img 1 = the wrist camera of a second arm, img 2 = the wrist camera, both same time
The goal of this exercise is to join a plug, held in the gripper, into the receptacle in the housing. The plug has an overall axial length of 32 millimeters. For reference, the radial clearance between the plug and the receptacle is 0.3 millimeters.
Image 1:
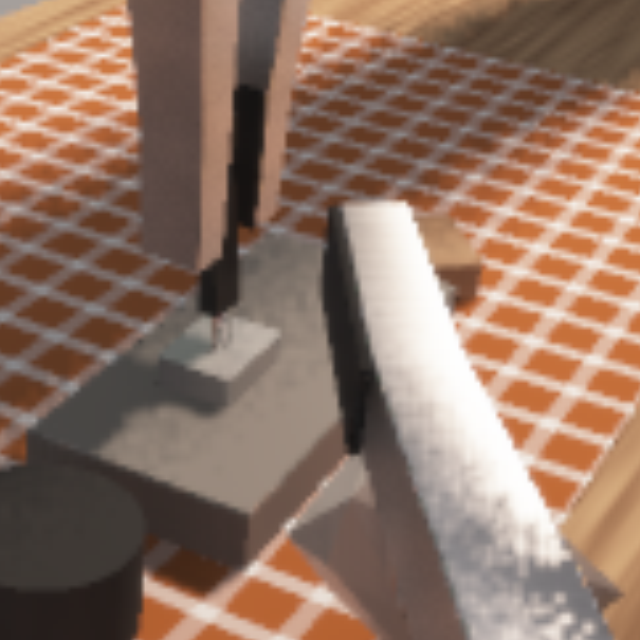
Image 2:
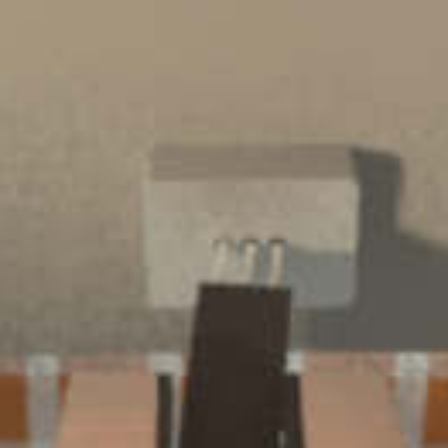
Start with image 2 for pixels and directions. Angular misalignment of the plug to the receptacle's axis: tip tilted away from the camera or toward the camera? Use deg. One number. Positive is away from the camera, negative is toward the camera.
-8.6
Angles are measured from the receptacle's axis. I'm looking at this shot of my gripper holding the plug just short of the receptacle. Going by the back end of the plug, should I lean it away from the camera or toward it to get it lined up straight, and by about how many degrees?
Toward the camera, 8.6°
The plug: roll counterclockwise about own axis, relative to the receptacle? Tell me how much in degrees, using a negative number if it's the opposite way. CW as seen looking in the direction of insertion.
-1.2
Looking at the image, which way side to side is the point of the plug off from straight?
Right
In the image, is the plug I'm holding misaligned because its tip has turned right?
Yes
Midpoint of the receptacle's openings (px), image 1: [220, 343]
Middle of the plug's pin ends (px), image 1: [221, 341]
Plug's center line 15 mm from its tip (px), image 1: [218, 264]
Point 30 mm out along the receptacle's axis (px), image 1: [229, 195]
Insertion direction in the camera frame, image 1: [-0.02, 0.92, 0.40]
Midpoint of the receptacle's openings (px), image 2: [250, 245]
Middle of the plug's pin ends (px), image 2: [250, 246]
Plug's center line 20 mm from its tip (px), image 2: [233, 405]
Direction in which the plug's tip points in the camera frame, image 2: [0.10, -0.71, 0.70]
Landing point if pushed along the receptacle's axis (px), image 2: [250, 243]
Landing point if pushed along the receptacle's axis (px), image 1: [221, 344]
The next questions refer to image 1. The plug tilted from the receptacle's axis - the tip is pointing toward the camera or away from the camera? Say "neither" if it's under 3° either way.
Toward
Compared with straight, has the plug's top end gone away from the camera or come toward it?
Away
